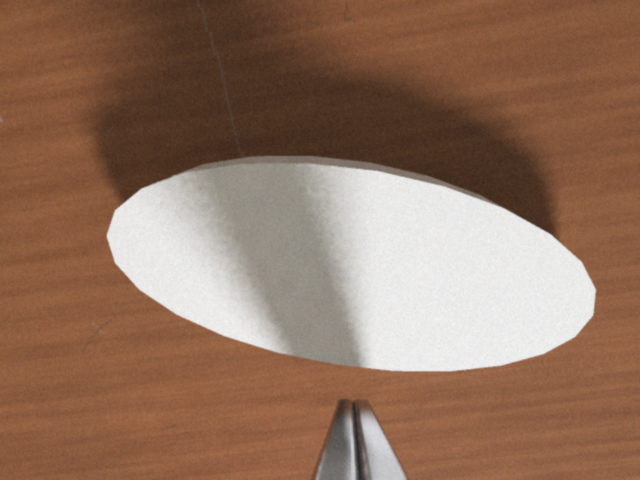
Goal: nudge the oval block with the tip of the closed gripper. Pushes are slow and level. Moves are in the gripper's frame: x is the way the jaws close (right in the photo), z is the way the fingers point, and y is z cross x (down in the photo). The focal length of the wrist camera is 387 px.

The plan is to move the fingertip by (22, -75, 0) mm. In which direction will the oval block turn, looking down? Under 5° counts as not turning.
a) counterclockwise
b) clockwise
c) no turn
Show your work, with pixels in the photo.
The push goes from (352, 410) to (435, 209).
In the photo, it goes mostly up.
The center of mass is at (353, 264).
The push's line passes right of the center of mass.
Pushing up, right of the center of mass, turns it counterclockwise.
Answer: a
